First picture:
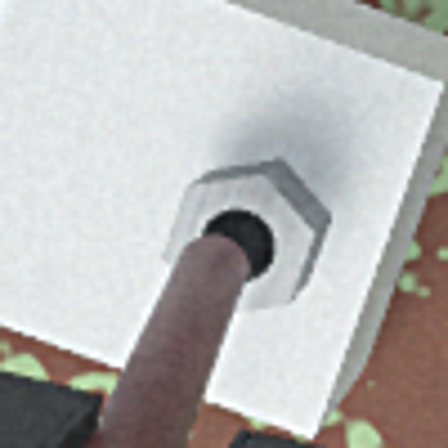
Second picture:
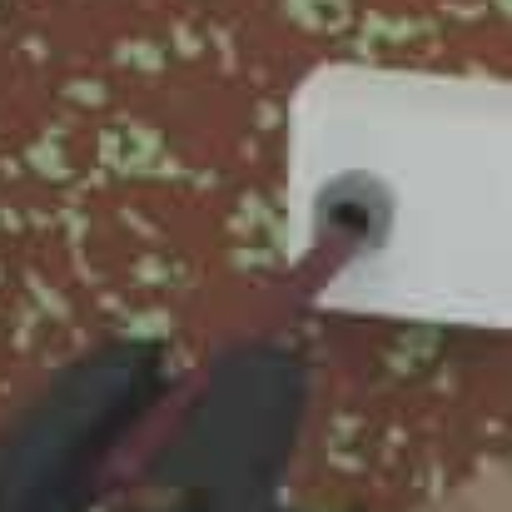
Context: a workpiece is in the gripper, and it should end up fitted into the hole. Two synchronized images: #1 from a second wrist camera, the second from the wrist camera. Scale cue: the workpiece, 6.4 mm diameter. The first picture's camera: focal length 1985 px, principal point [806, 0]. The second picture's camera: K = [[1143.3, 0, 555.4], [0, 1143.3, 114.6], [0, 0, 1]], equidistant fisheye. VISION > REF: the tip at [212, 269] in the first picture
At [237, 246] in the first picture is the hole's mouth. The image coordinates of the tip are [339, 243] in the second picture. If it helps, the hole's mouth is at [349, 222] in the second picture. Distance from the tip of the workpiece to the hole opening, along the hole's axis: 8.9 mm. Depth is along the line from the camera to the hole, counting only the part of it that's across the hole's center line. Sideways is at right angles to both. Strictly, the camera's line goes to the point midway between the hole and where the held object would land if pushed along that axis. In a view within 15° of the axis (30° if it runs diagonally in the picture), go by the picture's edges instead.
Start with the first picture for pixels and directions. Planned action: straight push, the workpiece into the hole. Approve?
Not yet. Tilt the workpiece's back end 9° left and 3° up in the image, pivoting on its tip. Then push it straight in.
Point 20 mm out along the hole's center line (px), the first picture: [172, 302]
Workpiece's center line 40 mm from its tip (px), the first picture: [142, 432]
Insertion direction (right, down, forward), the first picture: [-0.01, -0.12, 0.99]
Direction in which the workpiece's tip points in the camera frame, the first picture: [-0.17, -0.16, 0.97]
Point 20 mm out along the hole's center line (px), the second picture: [326, 271]
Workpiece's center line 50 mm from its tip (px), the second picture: [200, 395]
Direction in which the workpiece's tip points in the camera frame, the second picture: [0.18, -0.28, 0.94]
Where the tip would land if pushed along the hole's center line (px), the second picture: [349, 222]
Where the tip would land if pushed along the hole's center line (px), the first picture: [239, 245]

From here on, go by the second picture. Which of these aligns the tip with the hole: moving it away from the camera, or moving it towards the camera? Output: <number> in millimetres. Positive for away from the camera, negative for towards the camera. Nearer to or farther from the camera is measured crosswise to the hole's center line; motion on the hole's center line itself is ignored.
-0.1

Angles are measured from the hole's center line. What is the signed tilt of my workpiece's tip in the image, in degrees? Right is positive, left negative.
9°

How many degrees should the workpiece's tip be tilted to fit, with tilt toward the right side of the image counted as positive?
-9°
